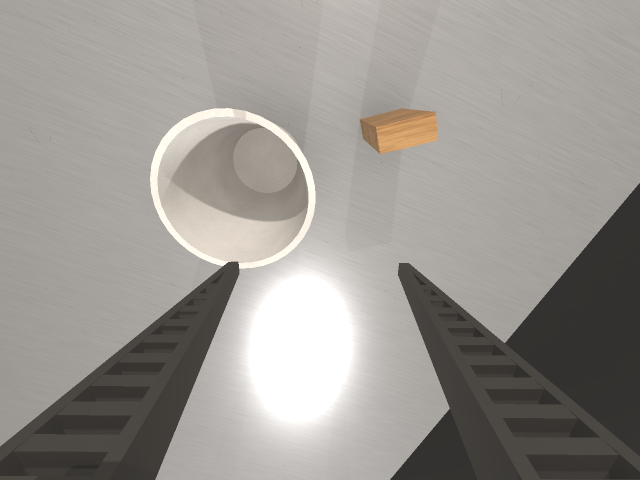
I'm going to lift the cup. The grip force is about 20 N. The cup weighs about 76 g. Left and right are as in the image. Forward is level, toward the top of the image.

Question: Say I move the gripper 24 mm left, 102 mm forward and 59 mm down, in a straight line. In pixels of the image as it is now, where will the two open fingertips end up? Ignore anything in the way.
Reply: (194, 19) and (341, 21)

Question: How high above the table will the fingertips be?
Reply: 75 mm

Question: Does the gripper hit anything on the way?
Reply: Yes.

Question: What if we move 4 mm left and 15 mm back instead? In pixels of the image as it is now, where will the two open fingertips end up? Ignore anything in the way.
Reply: (234, 295) and (386, 297)

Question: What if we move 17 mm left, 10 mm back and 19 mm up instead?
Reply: (188, 313) and (364, 314)

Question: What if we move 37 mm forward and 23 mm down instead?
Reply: (242, 173) and (395, 174)

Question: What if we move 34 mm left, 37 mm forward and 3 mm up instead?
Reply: (139, 186) and (322, 187)

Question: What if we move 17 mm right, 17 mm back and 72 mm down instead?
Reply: (292, 236) and (396, 237)

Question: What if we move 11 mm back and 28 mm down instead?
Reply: (253, 261) and (384, 262)

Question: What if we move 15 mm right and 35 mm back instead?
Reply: (278, 329) and (422, 330)

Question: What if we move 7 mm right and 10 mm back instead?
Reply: (257, 286) and (411, 287)
